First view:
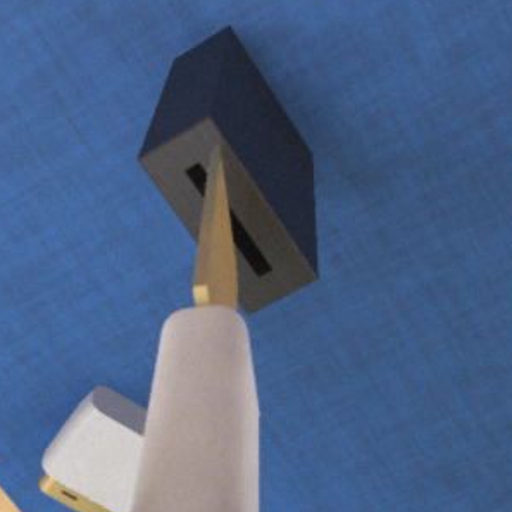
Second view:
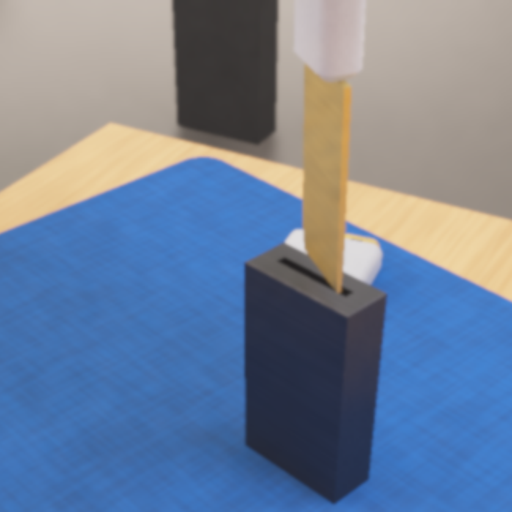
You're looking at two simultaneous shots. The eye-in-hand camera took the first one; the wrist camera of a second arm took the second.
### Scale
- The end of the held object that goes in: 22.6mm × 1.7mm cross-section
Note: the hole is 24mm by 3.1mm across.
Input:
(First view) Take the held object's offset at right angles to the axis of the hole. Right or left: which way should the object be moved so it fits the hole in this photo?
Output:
right
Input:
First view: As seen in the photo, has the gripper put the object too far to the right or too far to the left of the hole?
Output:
It has put it too far to the left.
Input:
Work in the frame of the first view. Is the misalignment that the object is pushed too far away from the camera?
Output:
No
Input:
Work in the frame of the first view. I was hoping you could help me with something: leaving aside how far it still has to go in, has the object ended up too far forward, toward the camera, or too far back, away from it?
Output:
forward
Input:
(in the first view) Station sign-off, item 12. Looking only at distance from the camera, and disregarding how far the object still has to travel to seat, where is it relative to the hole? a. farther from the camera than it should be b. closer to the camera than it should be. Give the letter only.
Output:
b
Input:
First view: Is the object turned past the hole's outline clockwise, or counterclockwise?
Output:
clockwise
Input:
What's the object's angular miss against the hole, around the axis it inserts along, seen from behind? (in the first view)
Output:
25 degrees clockwise
